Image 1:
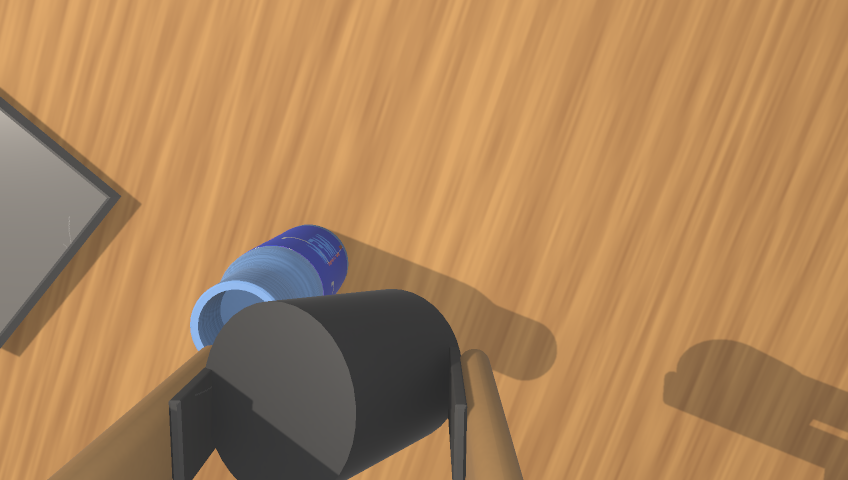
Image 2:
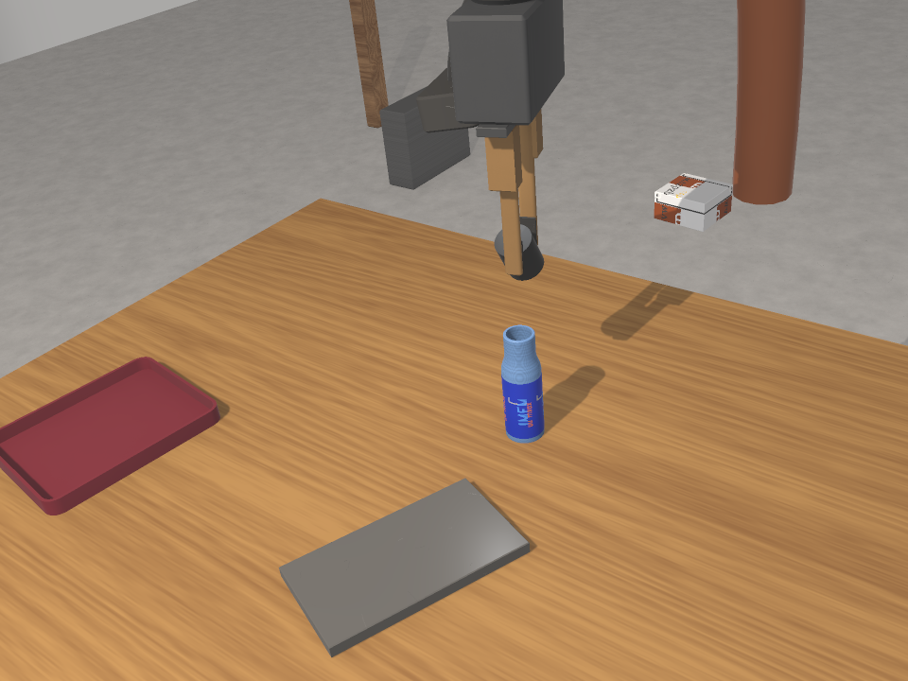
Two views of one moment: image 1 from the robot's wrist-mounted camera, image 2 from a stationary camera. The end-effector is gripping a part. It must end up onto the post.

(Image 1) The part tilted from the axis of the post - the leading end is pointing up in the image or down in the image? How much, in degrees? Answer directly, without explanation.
8° down
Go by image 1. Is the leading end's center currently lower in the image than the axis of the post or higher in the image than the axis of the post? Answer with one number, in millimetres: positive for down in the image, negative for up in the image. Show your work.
Leading end at [394, 364], post at [237, 328]
Gap along the axis ≈ 32.0 mm
Pushed straight on, it lands at [403, 316]
Its miss has a component of 12.3 px up in the image
Scale that way ≈ 4.31 px/mm
Offset = 12.3 / 4.31 = 2.9 mm
Answer: -2.9
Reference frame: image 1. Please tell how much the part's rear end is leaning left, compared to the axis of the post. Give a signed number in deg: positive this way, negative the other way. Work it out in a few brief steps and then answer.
Leading end at [394, 364]
30 mm back along its center line: [274, 401]
If it were straight, that would be at [381, 444]
The difference has a component of 110.8 px left
At about 7.8 px/mm, that's 110.8 / 7.8 = 14.2 mm
Its rear end leans asin(14.2 / 30) = 28° that way, so its leading end points right
Answer: 28
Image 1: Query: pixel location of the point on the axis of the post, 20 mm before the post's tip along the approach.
[205, 356]
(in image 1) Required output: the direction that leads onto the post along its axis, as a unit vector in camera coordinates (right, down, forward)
[0.01, -0.14, 0.99]
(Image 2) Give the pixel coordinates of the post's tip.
[518, 333]
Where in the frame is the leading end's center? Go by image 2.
[526, 264]
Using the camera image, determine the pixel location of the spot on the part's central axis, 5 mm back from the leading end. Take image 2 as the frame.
[523, 260]
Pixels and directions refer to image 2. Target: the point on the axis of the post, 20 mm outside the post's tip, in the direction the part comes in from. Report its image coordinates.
[517, 308]
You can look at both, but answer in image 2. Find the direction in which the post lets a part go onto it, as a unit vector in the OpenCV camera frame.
[0.09, 0.83, 0.54]
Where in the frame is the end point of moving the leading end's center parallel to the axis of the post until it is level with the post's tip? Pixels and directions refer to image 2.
[528, 304]
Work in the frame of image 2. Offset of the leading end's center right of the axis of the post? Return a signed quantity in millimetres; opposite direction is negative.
7.7
